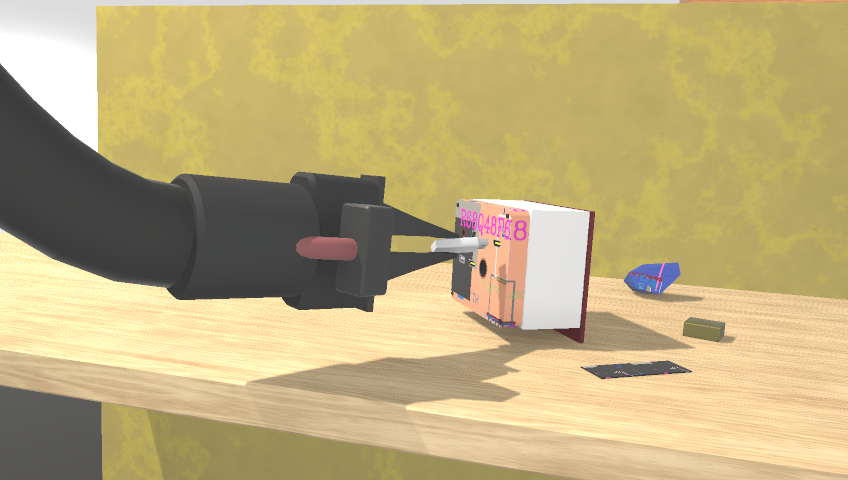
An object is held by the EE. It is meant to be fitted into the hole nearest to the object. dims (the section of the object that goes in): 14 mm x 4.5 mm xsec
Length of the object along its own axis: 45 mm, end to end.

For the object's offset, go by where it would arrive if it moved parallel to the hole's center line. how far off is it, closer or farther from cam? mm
closer, 9.4 mm
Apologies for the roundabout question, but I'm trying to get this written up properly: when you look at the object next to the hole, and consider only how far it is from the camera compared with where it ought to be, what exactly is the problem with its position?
It's too close to the camera
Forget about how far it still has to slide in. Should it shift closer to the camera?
No
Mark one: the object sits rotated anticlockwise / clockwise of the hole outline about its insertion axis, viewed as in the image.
anticlockwise
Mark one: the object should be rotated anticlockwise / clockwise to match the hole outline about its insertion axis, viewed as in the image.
clockwise
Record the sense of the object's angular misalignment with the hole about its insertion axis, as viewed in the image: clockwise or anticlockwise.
anticlockwise
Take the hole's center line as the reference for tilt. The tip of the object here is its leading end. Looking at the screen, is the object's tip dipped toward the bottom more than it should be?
No
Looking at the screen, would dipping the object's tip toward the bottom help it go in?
Yes
